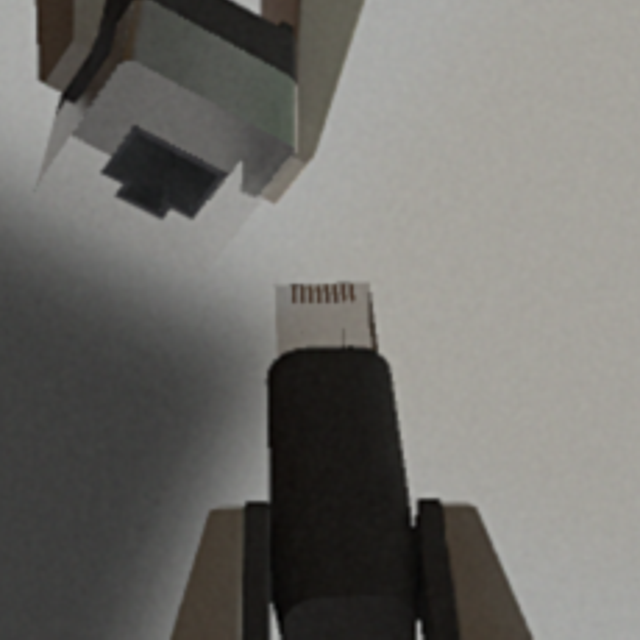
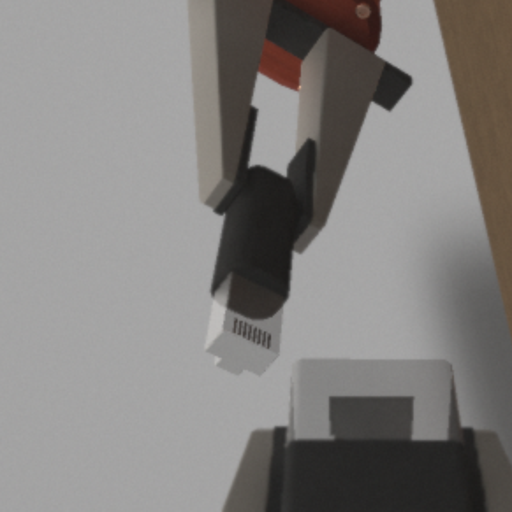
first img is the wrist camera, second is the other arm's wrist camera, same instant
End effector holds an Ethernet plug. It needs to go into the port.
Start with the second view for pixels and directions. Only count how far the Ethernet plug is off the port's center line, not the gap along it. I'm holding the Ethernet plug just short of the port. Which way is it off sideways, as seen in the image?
Left.

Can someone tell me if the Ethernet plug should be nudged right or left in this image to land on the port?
It should be nudged right.

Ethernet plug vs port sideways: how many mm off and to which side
22.8 mm, left

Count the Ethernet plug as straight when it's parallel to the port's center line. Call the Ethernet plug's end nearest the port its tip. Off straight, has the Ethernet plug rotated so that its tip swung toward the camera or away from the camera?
Away from the camera

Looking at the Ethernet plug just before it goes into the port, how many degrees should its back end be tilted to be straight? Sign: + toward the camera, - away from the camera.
-4°

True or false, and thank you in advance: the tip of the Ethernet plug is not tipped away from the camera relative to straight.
False
